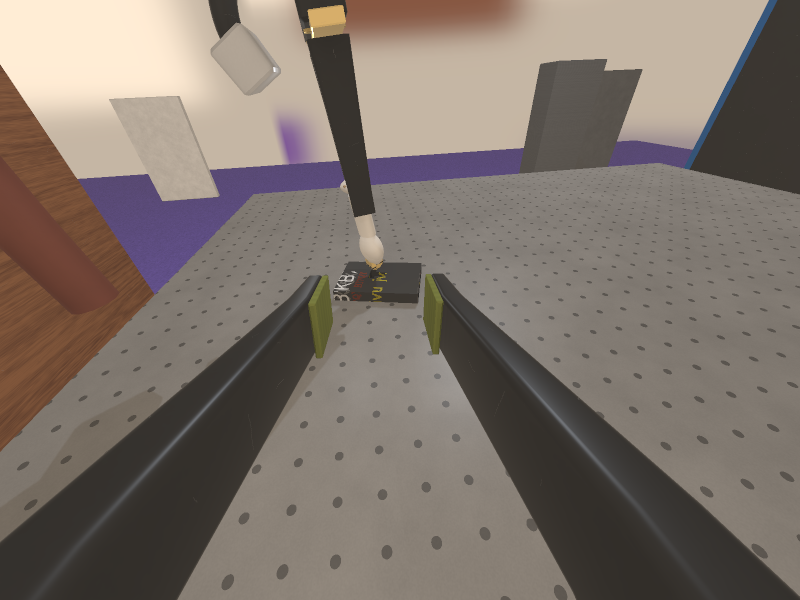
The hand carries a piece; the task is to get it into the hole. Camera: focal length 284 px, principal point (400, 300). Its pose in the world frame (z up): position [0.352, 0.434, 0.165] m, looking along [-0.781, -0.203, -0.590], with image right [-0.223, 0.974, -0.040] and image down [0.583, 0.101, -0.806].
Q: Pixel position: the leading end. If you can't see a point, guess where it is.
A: (376, 268)
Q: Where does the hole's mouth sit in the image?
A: (377, 274)
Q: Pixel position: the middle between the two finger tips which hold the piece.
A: (362, 208)
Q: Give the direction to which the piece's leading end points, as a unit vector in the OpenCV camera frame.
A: [0.18, 0.77, 0.62]
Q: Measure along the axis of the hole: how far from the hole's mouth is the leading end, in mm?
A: 6.8 mm
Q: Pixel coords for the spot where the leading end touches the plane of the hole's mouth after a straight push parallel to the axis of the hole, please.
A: (377, 274)
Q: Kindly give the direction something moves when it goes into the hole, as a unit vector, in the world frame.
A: [0.00, 0.00, -1.00]
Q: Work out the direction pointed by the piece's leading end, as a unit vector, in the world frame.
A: [-0.07, 0.13, -0.99]
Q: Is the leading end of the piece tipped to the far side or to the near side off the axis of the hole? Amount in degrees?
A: Far side, 2°
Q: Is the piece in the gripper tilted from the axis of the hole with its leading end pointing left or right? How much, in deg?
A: Right, 8°
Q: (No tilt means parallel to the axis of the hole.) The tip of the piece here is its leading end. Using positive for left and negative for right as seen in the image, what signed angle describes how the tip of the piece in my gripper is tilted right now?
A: -8°
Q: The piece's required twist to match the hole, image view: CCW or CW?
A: CW
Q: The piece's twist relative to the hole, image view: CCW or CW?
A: CCW
